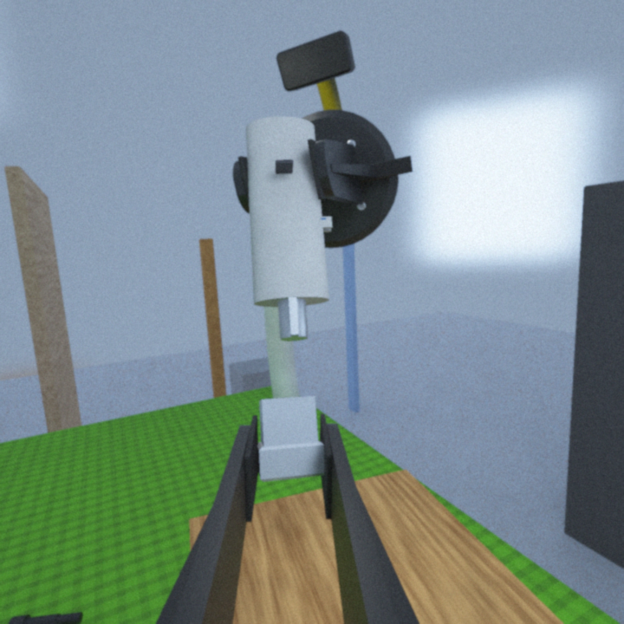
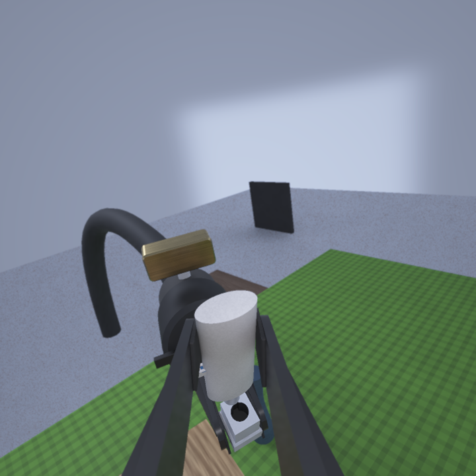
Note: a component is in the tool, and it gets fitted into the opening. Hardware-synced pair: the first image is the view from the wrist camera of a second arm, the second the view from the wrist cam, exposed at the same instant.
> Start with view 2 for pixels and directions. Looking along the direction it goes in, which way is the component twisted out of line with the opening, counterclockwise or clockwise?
It's twisted 4.7° clockwise out of line.

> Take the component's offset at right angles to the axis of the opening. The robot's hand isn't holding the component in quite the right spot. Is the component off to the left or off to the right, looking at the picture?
It's off to the left.

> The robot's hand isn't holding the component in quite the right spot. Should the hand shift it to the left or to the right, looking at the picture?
It should shift it to the right.
